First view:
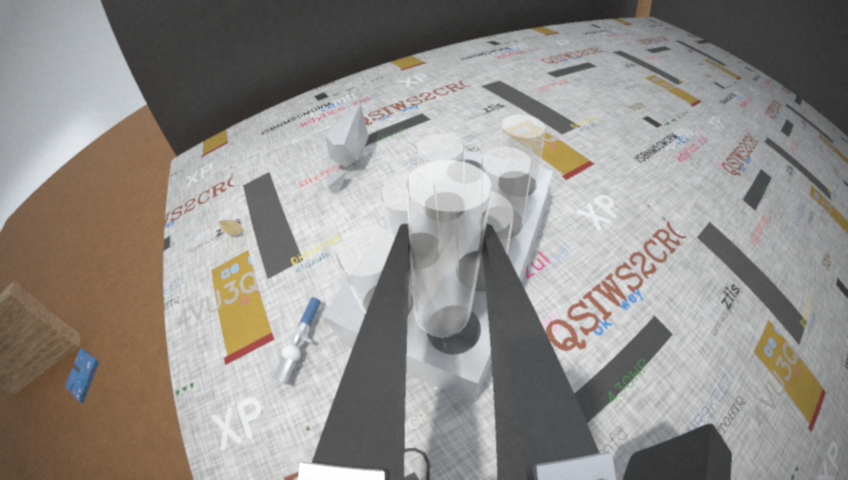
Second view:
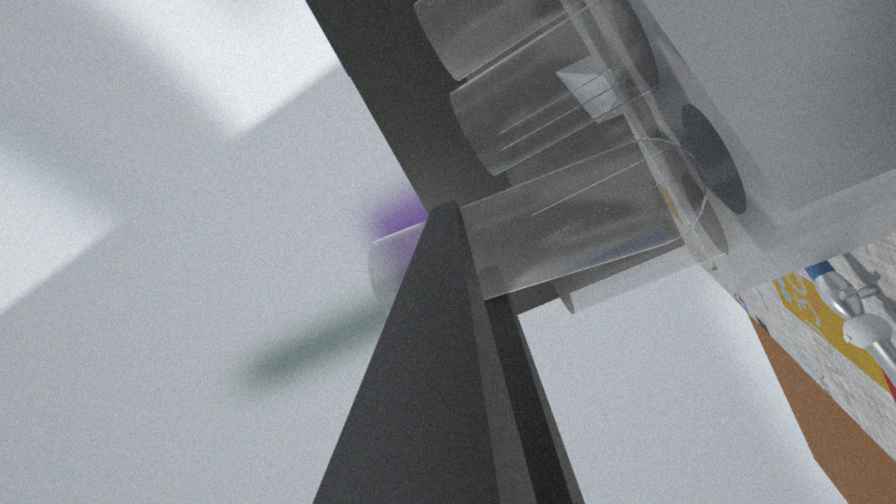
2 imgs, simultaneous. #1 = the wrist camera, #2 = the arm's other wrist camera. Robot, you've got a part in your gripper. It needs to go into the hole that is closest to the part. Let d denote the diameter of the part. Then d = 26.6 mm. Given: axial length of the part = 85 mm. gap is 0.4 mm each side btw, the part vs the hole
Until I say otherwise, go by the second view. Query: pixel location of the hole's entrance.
(711, 159)
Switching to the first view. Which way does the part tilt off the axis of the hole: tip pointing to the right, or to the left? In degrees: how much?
Left, 5°
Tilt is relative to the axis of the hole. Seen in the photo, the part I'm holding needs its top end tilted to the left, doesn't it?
Yes
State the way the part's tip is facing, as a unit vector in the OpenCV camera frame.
[0.00, 0.69, 0.72]
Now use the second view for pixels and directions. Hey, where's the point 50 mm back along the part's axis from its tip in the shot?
(503, 242)
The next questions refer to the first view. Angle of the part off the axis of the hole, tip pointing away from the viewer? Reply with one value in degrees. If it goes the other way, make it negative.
-4
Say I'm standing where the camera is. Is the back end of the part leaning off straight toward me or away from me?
Away
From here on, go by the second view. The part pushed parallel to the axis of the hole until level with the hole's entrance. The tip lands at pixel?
(709, 170)
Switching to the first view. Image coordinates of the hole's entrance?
(453, 329)
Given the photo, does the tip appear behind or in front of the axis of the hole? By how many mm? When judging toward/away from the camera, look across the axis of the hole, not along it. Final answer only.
Behind, 3.4 mm
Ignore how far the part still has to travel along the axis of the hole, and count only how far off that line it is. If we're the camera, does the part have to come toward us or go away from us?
toward us
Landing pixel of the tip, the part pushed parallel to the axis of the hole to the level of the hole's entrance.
(441, 324)
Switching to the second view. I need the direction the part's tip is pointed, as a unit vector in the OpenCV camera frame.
[0.89, -0.32, -0.33]
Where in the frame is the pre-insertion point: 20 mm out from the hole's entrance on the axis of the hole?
(623, 201)
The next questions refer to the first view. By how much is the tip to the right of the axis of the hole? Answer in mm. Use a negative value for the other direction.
-5.8
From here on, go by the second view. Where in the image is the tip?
(701, 174)
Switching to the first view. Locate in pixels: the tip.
(441, 322)
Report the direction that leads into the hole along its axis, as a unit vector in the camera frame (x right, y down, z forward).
[0.09, 0.63, 0.77]
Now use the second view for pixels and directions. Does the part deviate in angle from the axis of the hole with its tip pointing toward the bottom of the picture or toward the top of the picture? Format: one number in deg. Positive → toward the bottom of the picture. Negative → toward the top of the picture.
7
